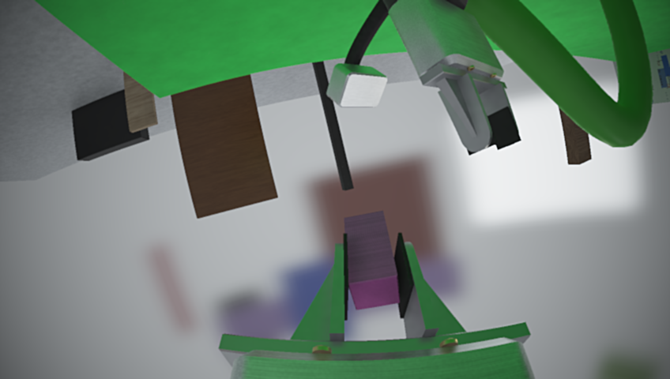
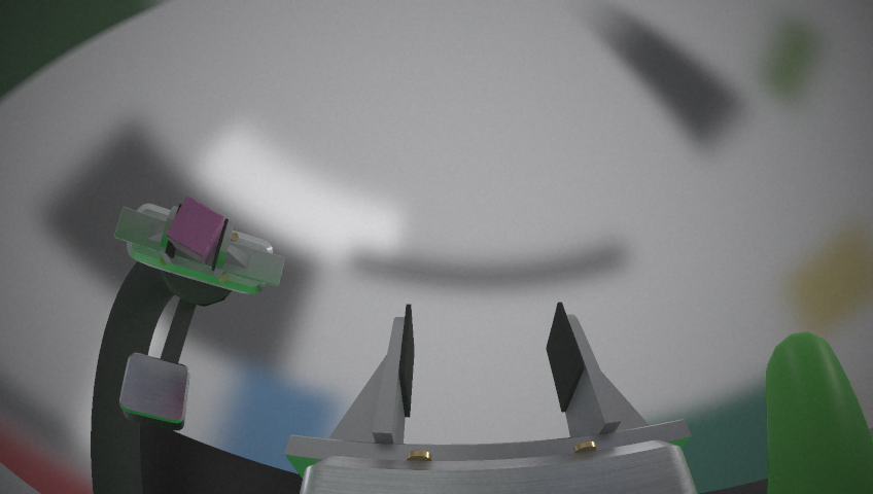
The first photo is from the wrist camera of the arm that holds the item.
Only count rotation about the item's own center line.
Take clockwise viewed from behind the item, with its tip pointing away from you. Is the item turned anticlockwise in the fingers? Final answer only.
yes

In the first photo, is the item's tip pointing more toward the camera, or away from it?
away

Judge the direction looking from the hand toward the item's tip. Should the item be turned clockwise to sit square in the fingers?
yes

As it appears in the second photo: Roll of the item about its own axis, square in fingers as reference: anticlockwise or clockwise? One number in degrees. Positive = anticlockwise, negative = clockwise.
-12
